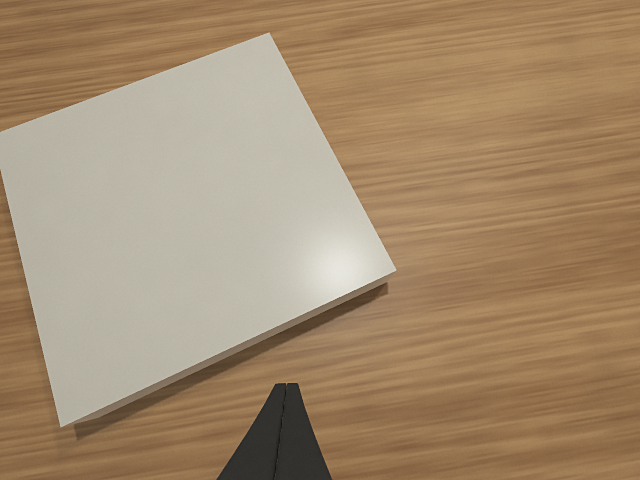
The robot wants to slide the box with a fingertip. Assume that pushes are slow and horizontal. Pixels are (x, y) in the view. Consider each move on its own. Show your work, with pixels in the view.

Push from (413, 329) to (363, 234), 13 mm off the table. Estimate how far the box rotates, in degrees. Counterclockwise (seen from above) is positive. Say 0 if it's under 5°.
Center of mass: (190, 208)
Looking along the push, its line passes 94 mm right of the center of mass.
Pushing on the right turns it counterclockwise.
Answer: 11

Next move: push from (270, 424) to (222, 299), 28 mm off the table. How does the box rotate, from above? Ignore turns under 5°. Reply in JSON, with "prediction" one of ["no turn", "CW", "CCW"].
Center of mass: (190, 208)
The line of the push goes through the center of mass.
That leaves almost no lever to turn it.
Answer: {"prediction": "no turn"}

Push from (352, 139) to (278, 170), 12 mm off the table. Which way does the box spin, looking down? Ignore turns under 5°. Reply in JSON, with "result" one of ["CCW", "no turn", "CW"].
Center of mass: (190, 208)
Looking along the push, its line passes 4 mm right of the center of mass.
That leaves almost no lever to turn it.
Answer: {"result": "no turn"}

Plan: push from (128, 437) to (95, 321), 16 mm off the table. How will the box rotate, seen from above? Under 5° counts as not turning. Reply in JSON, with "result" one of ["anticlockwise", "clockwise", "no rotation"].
Center of mass: (190, 208)
Looking along the push, its line passes 75 mm left of the center of mass.
Pushing on the left turns it clockwise.
Answer: {"result": "clockwise"}

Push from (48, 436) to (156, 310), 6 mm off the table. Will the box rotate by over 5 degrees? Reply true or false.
Center of mass: (190, 208)
Looking along the push, its line passes 23 mm right of the center of mass.
Pushing on the right turns it counterclockwise.
Answer: true

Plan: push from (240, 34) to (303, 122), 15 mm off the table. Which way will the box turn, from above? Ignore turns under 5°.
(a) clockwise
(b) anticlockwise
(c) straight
Center of mass: (190, 208)
Looking along the push, its line passes 96 mm left of the center of mass.
Pushing on the left turns it clockwise.
Answer: a

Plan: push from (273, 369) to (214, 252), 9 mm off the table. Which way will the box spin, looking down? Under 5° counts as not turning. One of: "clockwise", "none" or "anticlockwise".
Center of mass: (190, 208)
The line of the push goes through the center of mass.
That leaves almost no lever to turn it.
Answer: none

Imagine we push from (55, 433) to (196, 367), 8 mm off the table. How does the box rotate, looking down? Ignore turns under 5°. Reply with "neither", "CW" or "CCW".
Center of mass: (190, 208)
Looking along the push, its line passes 93 mm right of the center of mass.
Pushing on the right turns it counterclockwise.
Answer: CCW
